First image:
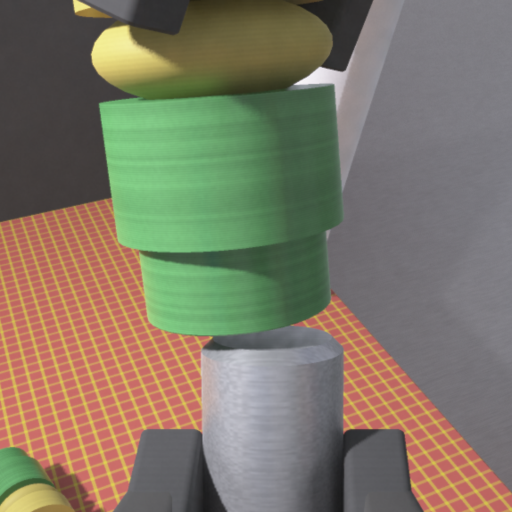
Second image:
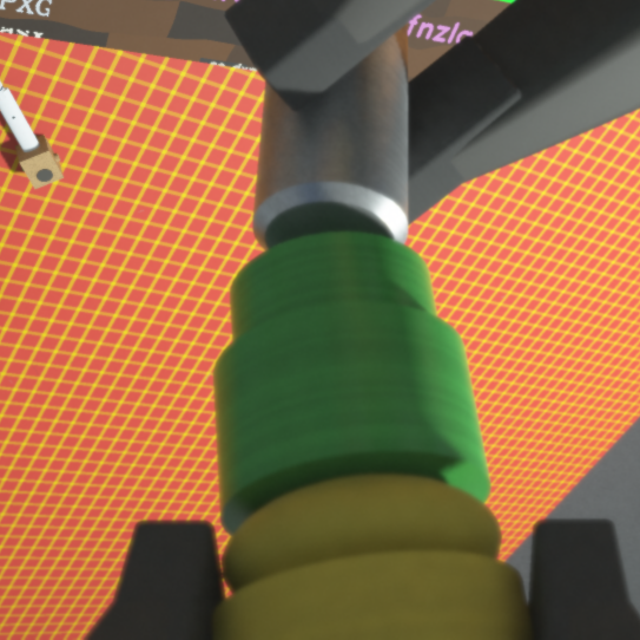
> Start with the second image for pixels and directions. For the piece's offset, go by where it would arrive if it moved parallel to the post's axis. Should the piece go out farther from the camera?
No
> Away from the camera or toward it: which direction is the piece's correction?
Toward the camera.
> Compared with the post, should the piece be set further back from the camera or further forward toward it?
Further forward
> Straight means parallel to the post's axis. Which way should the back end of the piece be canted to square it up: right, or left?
It should be canted left.
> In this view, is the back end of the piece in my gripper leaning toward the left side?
No
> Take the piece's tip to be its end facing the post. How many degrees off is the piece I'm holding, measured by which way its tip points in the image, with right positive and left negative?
-7.9°
